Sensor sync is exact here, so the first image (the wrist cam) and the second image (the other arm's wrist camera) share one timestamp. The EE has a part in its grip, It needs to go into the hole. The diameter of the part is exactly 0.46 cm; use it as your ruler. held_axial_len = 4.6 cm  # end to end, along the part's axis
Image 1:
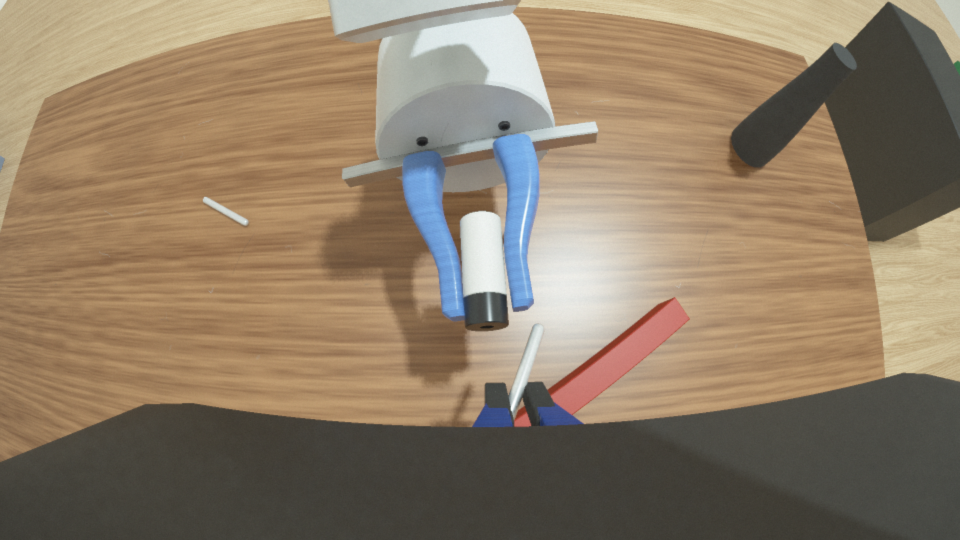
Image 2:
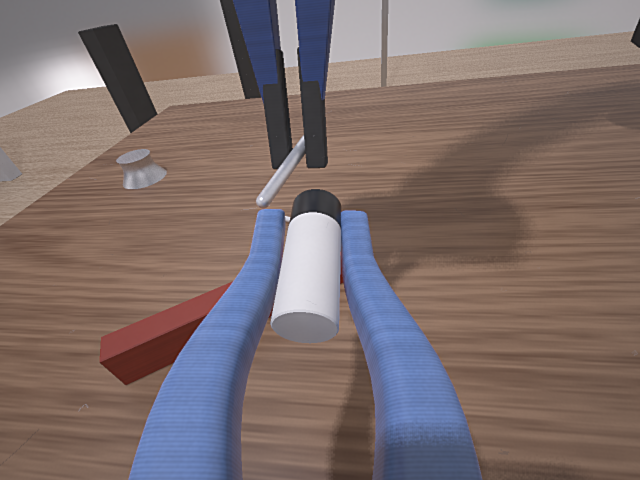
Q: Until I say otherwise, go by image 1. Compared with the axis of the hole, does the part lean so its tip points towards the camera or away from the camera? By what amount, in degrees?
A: away, 12 deg

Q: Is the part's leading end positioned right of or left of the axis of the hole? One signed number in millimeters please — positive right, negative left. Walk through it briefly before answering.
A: Tip at (540, 324), hole at (487, 327)
Gap along the axis ≈ 0.4 mm
Pushed straight in, it lands at (539, 323)
Its miss has a component of 53.1 px right
Scale that way ≈ 2.84 px/mm
Offset = 53.1 / 2.84 = 18.7 mm
Final answer: 18.7

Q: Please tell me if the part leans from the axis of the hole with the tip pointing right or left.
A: right
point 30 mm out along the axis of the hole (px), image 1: (492, 412)
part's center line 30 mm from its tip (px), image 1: (512, 403)
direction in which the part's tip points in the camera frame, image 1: [0.35, -0.82, 0.46]
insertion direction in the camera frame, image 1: [-0.06, -0.94, 0.34]
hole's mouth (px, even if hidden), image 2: (317, 207)
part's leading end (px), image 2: (259, 206)
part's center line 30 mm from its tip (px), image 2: (302, 147)
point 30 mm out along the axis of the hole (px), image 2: (322, 156)
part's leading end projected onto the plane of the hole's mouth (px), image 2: (259, 207)

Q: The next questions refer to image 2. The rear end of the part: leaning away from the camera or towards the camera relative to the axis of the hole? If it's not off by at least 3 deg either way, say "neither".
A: towards

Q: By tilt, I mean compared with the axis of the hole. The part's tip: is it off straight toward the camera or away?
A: Away, by 17°.

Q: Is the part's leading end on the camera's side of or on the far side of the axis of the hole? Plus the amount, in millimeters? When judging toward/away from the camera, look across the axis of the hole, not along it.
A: far side, 4.9 mm

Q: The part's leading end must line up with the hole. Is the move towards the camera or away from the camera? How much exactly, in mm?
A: towards, 4.9 mm
